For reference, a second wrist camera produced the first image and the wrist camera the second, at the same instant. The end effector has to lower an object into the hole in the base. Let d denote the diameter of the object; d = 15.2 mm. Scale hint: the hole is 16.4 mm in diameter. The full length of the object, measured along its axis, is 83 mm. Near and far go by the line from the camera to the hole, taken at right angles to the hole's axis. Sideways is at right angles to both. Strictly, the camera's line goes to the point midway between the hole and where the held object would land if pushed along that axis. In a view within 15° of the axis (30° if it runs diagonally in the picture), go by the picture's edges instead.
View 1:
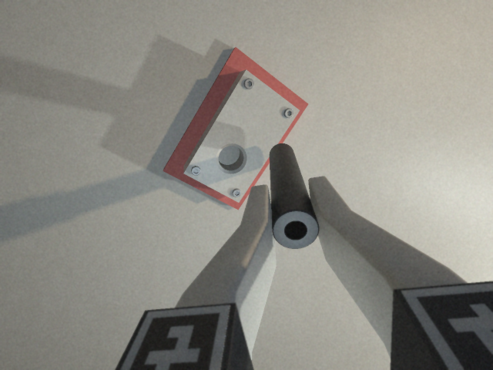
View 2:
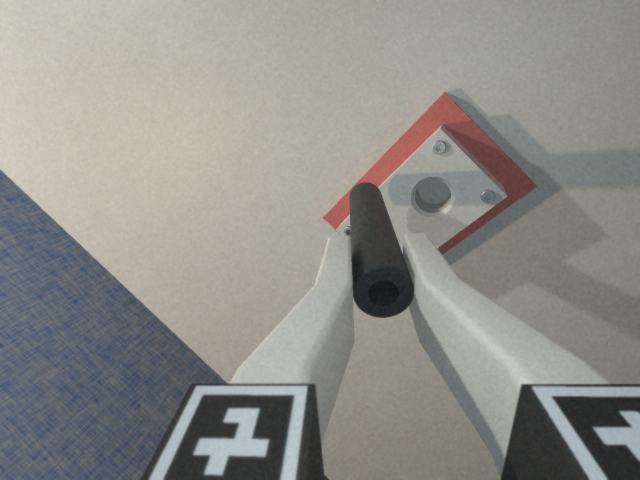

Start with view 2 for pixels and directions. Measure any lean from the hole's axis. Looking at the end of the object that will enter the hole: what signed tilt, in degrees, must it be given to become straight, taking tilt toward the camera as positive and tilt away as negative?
8°
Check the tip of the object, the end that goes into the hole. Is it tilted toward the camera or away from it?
Away from it
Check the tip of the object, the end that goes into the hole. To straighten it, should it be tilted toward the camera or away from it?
Toward the camera
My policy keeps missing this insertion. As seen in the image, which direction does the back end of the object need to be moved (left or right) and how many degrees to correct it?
Left, 15 degrees
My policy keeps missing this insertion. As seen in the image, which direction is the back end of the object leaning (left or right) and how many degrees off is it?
Right, 15 degrees
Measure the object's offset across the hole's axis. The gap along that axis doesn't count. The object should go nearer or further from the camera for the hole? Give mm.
Nearer, 11 mm.
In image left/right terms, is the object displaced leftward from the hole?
Yes
